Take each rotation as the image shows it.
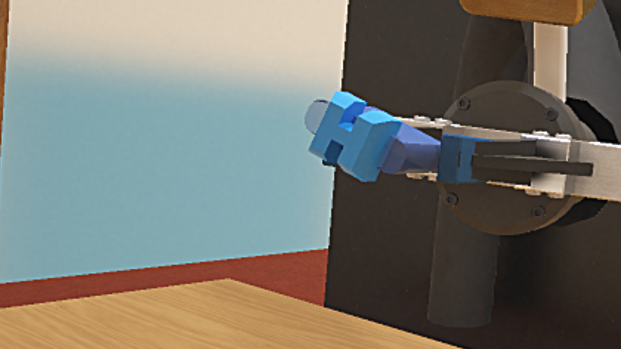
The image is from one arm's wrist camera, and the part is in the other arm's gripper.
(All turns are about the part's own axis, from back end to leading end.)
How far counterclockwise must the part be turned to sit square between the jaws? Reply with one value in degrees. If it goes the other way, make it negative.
20
